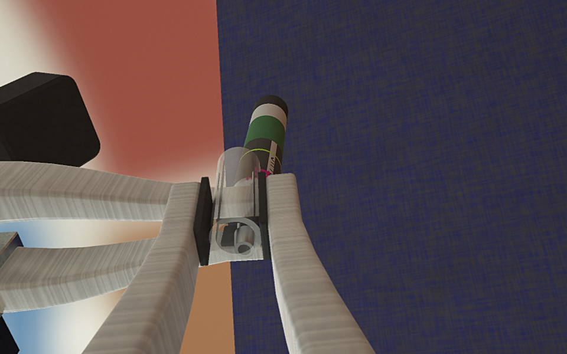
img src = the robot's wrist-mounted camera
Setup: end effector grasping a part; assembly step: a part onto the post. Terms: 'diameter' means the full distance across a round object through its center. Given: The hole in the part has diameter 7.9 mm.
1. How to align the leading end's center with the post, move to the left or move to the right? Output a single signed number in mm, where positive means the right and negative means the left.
6.2

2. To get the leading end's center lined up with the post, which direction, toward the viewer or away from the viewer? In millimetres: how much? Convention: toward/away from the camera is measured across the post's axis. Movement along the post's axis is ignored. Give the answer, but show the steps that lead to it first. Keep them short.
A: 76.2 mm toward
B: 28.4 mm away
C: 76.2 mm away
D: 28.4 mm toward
Leading end at (238, 165), post at (244, 249)
Gap along the axis ≈ 3.1 mm
Pushed straight on, it lands at (240, 159)
Its miss has a component of 87.5 px toward the viewer
Scale that way ≈ 3.08 px/mm
Offset = 87.5 / 3.08 = 28.4 mm
Answer: B

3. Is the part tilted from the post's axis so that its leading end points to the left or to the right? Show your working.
Leading end at (238, 165)
20 mm back along its center line: (236, 210)
If it were straight, that would be at (226, 210)
The difference has a component of 10.0 px to the right
At about 4.7 px/mm, that's 10.0 / 4.7 = 2.1 mm
Its tail end leans asin(2.1 / 20) = 6° that way, so its leading end points to the left
Answer: left

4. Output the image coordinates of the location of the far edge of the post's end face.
(242, 257)

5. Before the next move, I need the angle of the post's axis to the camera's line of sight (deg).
39

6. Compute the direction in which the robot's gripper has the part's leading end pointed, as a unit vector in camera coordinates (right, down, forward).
[-0.06, -0.50, 0.86]

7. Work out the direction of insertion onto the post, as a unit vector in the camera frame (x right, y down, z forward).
[0.05, -0.50, 0.86]

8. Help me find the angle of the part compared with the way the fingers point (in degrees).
0

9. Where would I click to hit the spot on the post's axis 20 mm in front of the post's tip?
(234, 300)

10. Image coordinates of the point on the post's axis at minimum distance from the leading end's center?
(242, 256)
